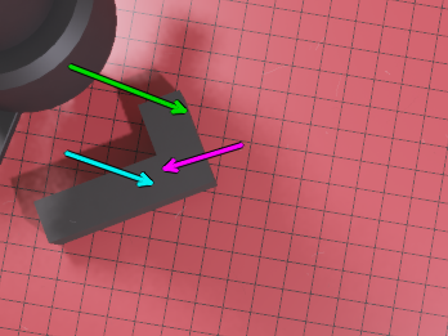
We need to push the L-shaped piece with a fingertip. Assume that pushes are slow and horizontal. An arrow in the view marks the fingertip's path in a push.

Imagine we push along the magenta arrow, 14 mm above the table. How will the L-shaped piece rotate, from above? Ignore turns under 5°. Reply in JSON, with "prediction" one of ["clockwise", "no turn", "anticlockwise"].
{"prediction": "no turn"}
